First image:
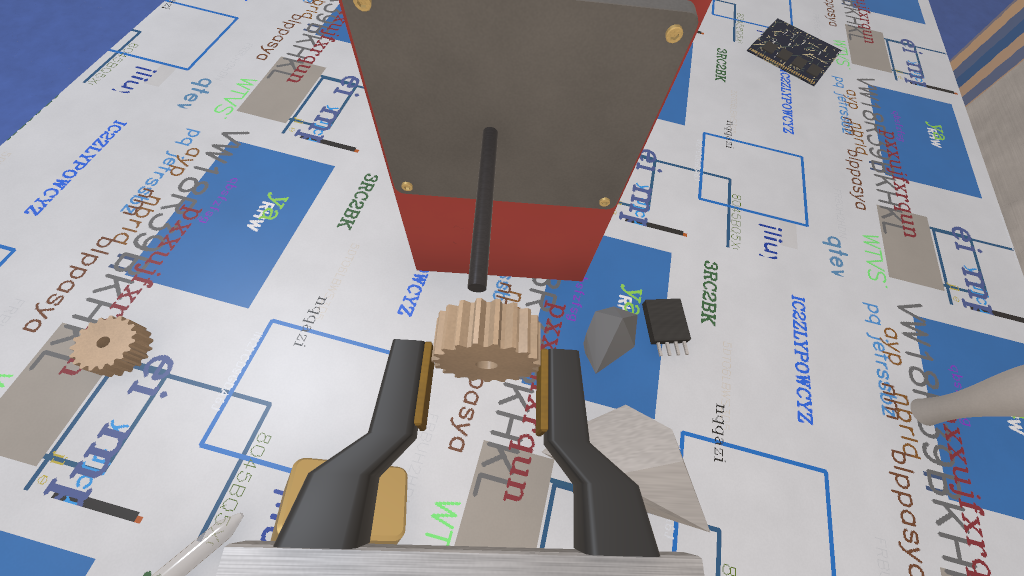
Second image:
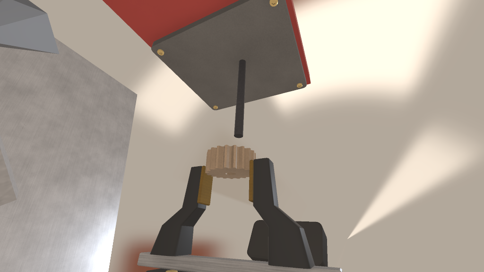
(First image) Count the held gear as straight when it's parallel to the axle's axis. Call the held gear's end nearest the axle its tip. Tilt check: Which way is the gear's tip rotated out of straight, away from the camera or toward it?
The tip is rotated 3.7° away from the camera.
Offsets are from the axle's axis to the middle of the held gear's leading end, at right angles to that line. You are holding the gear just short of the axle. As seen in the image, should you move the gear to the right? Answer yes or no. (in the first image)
No
